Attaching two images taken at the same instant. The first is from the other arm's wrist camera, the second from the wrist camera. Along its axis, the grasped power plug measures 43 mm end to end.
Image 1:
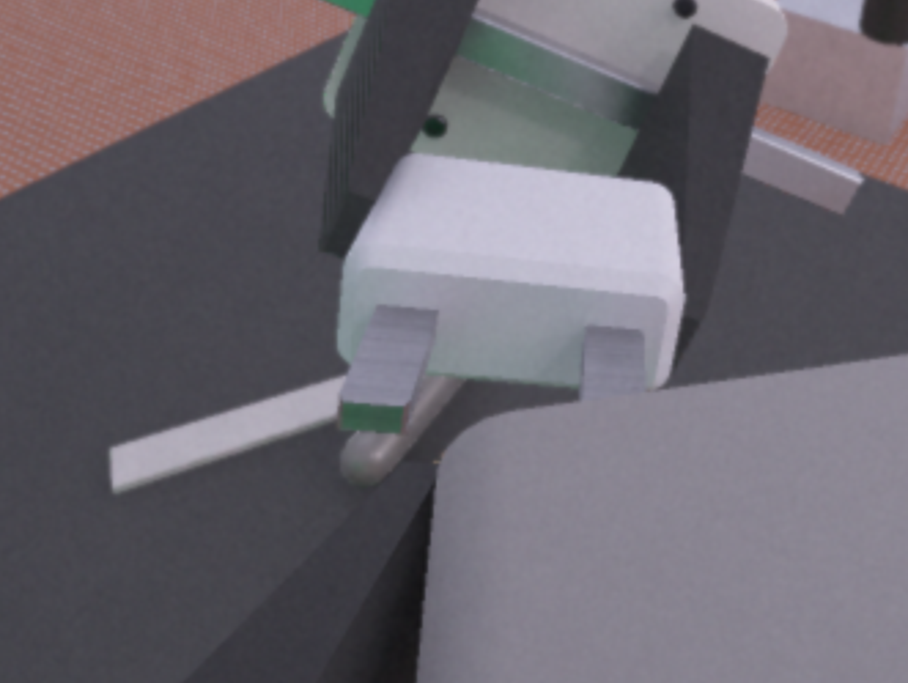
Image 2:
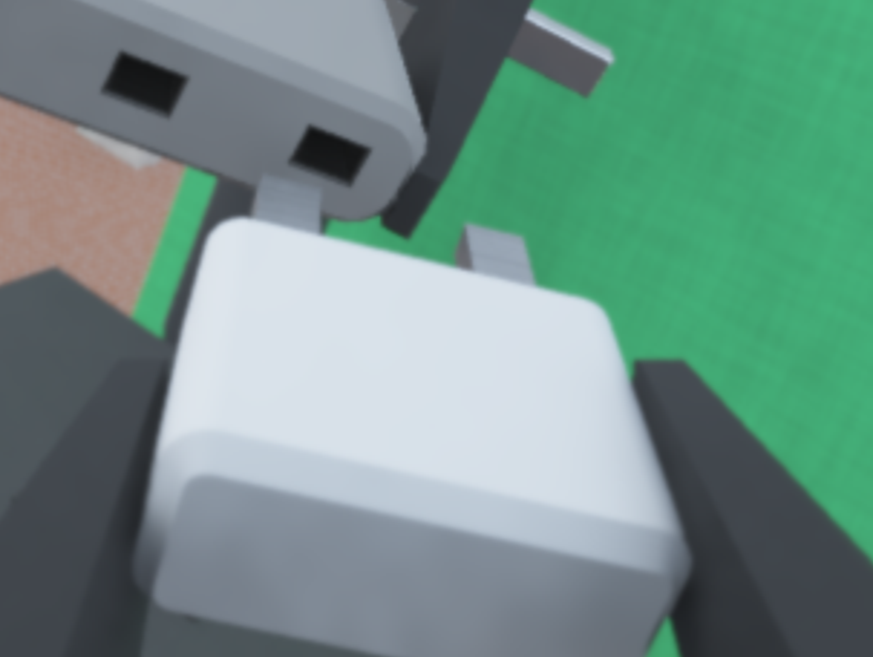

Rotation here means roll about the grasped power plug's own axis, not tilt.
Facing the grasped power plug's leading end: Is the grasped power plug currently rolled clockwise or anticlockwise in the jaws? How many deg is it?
16° anticlockwise
